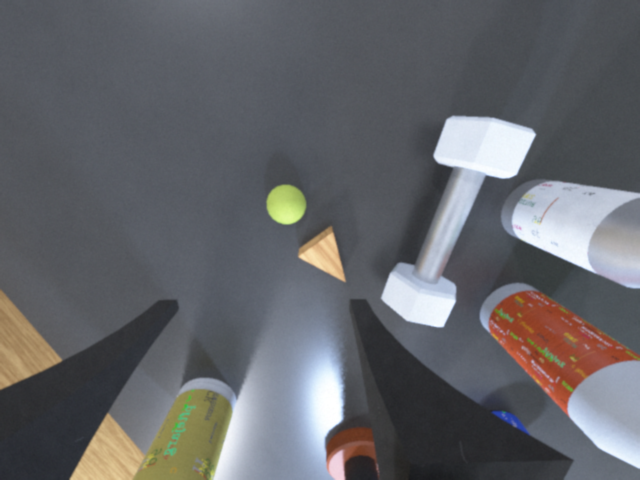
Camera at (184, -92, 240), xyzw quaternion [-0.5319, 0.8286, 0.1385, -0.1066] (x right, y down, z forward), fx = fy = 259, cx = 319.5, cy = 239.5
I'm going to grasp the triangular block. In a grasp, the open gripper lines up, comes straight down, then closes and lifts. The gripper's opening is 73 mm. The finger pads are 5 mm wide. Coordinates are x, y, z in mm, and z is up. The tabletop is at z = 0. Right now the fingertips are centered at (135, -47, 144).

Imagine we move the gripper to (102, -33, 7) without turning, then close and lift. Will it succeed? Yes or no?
No
